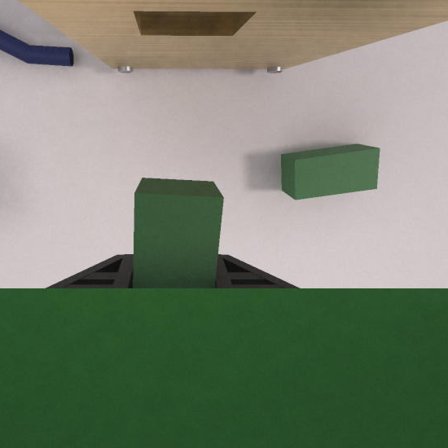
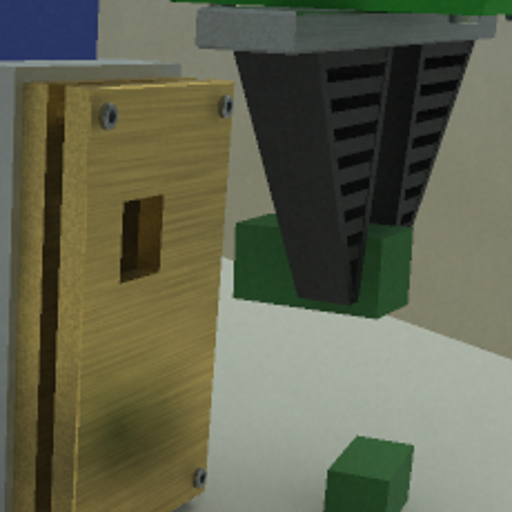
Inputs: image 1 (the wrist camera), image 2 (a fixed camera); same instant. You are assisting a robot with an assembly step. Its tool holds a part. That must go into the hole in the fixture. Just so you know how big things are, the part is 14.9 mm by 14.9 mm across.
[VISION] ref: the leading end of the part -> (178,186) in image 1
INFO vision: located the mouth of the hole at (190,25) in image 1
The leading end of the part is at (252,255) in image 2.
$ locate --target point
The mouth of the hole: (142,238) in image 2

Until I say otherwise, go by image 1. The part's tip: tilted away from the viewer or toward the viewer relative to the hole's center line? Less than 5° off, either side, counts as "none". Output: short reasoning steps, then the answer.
Tip at (178,186)
20 mm back along its center line: (172,282)
If it were straight, that would be at (177,280)
The difference has a component of 1.6 px toward the viewer
At about 2.39 px/mm, that's 1.6 / 2.39 = 0.7 mm
Its rear end leans asin(0.7 / 20) = 2° that way, so its tip points away from the viewer
So: none
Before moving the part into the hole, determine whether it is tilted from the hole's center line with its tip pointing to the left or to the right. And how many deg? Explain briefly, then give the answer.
Tip at (178,186)
20 mm back along its center line: (172,282)
If it were straight, that would be at (177,280)
The difference has a component of 4.9 px to the left
At about 4.83 px/mm, that's 4.9 / 4.83 = 1.0 mm
Its rear end leans asin(1.0 / 20) = 3° that way, so its tip points to the right
So: right, 3°
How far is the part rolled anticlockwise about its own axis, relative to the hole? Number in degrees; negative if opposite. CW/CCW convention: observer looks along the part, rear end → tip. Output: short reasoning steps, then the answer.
Across its tip, its midline runs from (138,184) to (218,188)
Matched to the hole, that would run from (138,184) to (217,188)
So it's rolled about 2° anticlockwise
So: 2
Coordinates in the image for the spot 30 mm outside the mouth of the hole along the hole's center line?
(187,204)
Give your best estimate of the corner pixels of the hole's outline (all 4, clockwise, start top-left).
(133,11), (256,12), (232,35), (140,35)
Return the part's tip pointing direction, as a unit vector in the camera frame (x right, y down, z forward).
[0.05, -0.95, -0.31]
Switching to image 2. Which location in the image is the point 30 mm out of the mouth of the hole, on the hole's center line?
(272,257)
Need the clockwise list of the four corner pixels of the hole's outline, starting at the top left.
(123,202), (164,194), (159,272), (119,284)
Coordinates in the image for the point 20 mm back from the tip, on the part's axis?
(345,266)
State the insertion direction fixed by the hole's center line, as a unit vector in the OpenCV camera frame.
[-0.85, -0.19, 0.48]
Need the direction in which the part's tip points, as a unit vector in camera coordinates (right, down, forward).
[-0.83, -0.17, 0.54]
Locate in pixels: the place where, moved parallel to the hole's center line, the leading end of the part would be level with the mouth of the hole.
(137,238)
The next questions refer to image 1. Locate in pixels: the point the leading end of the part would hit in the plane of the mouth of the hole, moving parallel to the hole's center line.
(179,24)
